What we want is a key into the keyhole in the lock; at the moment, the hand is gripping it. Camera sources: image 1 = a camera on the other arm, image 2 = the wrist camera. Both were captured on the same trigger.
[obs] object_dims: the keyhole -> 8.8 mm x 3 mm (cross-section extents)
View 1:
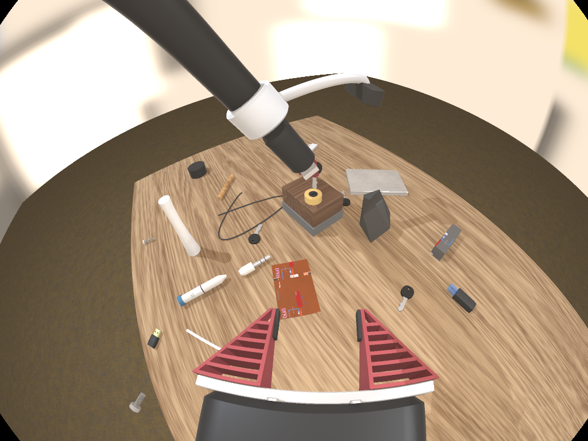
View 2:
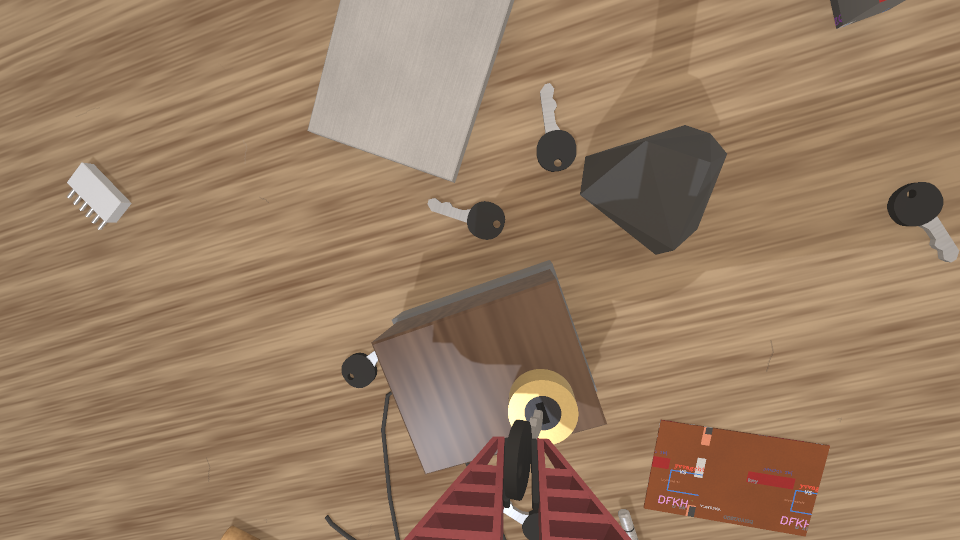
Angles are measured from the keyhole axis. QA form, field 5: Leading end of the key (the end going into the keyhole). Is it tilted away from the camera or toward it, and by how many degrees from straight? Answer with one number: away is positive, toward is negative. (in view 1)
-14.5°
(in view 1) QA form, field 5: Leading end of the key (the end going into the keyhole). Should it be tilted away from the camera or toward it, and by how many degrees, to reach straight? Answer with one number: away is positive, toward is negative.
14.5°
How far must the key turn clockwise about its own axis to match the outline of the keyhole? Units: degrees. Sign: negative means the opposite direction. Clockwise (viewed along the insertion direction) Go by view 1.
-19.4
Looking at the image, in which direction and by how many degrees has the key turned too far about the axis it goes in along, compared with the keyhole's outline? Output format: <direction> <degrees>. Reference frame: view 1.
clockwise 19.4
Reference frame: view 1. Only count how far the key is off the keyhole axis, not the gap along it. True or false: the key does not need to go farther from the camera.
True
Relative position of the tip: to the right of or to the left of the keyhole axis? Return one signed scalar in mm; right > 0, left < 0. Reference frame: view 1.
2.6
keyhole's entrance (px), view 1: (313, 193)
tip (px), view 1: (314, 188)
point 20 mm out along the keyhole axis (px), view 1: (313, 183)
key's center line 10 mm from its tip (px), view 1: (315, 182)
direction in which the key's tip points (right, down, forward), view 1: [0.01, 0.85, 0.52]
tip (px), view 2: (539, 414)
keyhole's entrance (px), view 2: (542, 413)
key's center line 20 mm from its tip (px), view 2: (528, 438)
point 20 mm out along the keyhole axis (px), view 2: (546, 443)
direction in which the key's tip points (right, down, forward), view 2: [0.33, -0.02, 0.94]
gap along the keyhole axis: 7.8 mm
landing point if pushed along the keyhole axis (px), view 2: (538, 404)
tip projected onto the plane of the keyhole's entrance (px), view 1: (314, 192)
